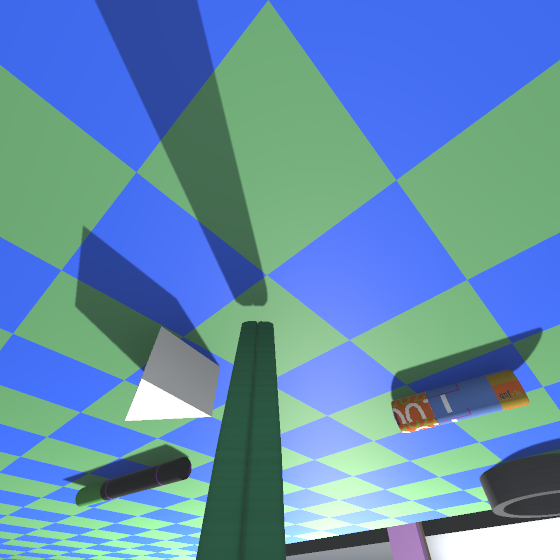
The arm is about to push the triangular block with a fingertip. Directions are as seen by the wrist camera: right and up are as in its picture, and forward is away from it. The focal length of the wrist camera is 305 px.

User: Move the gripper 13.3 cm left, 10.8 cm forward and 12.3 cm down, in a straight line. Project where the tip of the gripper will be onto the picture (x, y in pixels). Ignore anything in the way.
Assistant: (99, 461)

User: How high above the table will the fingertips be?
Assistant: 0.6 cm

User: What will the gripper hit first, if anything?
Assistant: The triangular block
